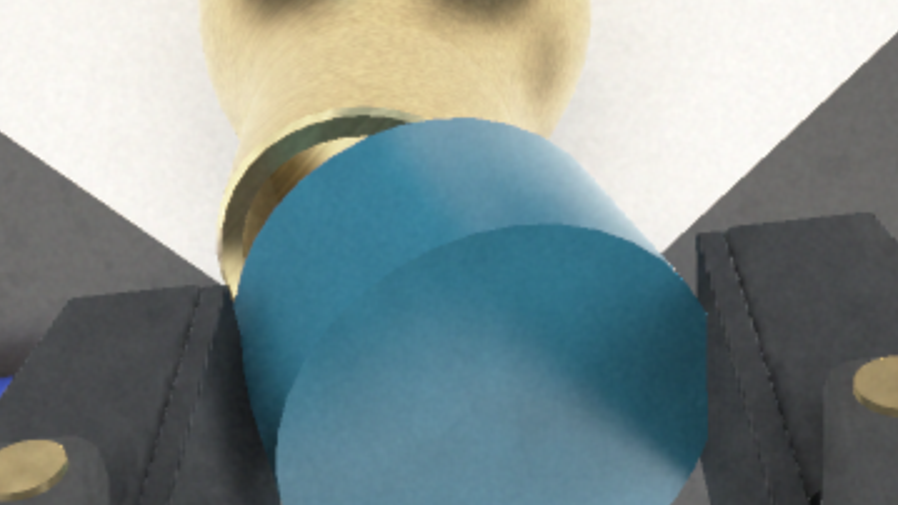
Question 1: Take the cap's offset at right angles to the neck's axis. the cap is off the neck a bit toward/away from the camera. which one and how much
toward, 2.0 mm
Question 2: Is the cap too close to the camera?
Yes.
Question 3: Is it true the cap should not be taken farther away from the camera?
No
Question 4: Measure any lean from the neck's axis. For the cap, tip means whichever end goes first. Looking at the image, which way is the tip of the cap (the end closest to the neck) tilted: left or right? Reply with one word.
left
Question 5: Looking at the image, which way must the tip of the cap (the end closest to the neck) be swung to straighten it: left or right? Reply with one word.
right
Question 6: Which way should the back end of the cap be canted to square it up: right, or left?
It should be canted left.
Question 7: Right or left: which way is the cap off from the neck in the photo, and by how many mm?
Right, 5.1 mm
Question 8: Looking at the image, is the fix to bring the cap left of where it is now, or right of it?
The fix is to bring it left.
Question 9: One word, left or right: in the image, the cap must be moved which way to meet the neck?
left
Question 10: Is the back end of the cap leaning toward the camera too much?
Yes
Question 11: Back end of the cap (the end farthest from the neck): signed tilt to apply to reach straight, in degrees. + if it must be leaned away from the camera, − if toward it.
2°
